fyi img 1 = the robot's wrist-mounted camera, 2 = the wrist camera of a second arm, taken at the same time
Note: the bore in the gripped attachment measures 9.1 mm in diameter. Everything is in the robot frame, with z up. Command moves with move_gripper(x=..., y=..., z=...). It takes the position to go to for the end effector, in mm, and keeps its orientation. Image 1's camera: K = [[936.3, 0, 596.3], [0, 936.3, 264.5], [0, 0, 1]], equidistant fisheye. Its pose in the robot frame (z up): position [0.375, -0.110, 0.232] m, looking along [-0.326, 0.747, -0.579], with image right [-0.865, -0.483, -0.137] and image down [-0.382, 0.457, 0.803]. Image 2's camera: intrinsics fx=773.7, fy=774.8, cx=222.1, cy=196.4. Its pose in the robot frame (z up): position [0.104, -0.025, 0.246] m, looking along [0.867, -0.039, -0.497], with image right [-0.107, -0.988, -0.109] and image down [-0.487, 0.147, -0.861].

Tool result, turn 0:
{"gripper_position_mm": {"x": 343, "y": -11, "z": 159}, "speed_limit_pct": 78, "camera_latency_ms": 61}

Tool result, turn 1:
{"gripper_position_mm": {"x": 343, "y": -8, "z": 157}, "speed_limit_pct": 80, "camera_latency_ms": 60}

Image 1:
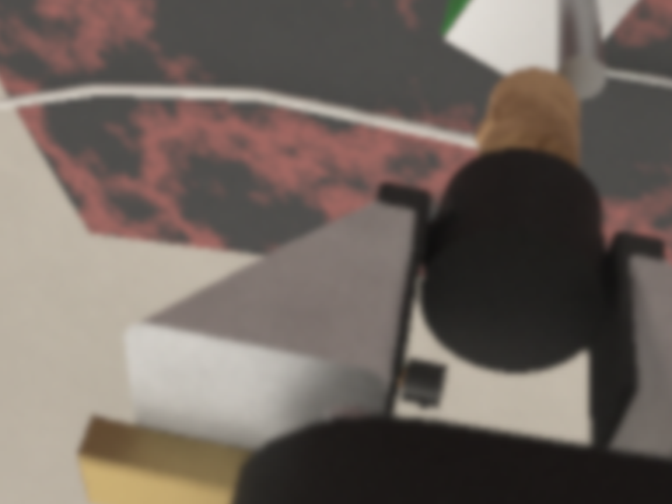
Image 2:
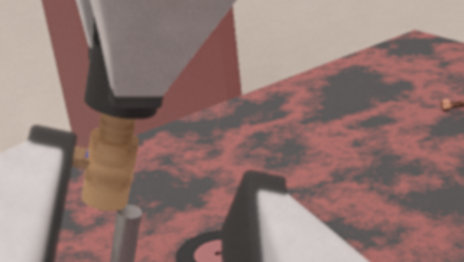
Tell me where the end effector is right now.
{"x": 343, "y": -8, "z": 157}
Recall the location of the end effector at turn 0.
{"x": 343, "y": -11, "z": 159}
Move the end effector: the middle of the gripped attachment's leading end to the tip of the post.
move_gripper(x=339, y=-16, z=154)
